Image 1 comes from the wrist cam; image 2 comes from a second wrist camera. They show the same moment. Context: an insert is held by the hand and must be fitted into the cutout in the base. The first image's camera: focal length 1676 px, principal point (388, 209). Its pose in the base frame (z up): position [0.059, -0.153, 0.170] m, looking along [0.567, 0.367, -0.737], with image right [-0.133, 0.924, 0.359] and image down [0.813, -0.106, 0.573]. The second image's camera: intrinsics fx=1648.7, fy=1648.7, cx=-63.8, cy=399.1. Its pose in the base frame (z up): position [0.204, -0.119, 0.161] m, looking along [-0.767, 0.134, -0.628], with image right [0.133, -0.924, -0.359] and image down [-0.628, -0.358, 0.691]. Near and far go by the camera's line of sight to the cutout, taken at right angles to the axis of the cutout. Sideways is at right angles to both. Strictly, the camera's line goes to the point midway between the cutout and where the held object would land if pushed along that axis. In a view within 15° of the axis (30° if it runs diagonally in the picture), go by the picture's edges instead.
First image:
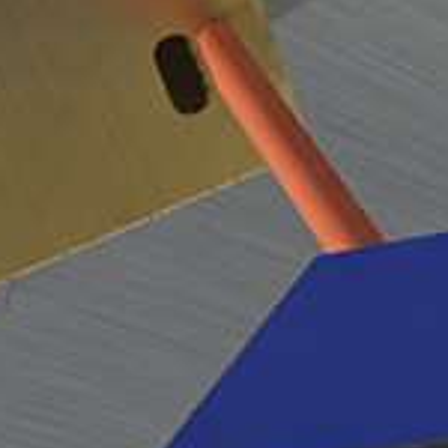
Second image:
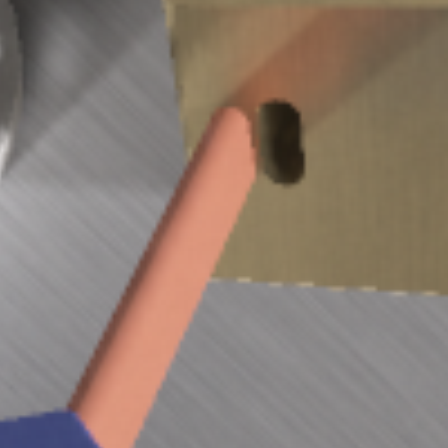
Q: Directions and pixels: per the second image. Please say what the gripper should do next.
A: Swing the insert's rear end 2° right and 2° closer to the camera, pivoting on its tip. Shift the insert 3.1 mm right and 1.4 mm closer to the camera. Then guide it straight in.
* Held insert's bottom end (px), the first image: (224, 59)
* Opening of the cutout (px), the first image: (182, 75)
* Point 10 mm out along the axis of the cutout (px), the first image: (219, 146)
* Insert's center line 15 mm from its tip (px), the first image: (293, 159)
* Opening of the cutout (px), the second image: (281, 143)
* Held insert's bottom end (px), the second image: (234, 144)
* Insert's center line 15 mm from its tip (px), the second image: (171, 277)
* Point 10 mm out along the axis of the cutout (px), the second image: (248, 228)
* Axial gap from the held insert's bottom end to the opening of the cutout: 0.3 mm
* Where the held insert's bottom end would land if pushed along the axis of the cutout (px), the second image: (235, 142)
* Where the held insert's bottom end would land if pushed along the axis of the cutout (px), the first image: (223, 57)
